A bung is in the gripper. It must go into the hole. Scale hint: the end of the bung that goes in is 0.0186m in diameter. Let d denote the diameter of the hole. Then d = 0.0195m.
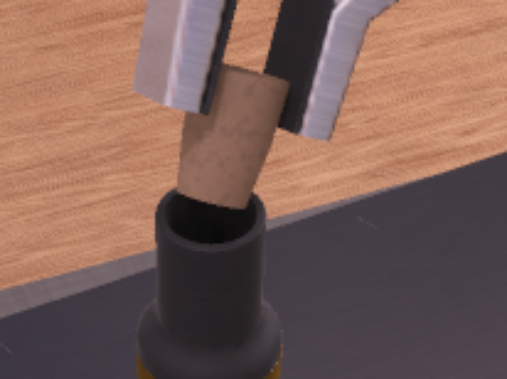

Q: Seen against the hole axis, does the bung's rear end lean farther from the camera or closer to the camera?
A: farther
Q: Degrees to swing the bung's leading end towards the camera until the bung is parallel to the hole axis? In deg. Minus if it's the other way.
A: -32.5
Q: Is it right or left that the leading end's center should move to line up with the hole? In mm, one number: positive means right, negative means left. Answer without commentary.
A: 0
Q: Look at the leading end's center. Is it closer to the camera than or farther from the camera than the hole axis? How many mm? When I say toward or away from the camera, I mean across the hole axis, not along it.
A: closer, 1 mm
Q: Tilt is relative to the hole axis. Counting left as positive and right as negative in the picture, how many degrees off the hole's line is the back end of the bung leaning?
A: -13.5°
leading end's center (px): (210, 198)
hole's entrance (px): (210, 213)
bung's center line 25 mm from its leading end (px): (241, 79)
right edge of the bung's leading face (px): (245, 207)
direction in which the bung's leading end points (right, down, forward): [-0.24, 0.93, 0.26]
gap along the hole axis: 4 mm
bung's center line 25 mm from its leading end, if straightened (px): (212, 100)
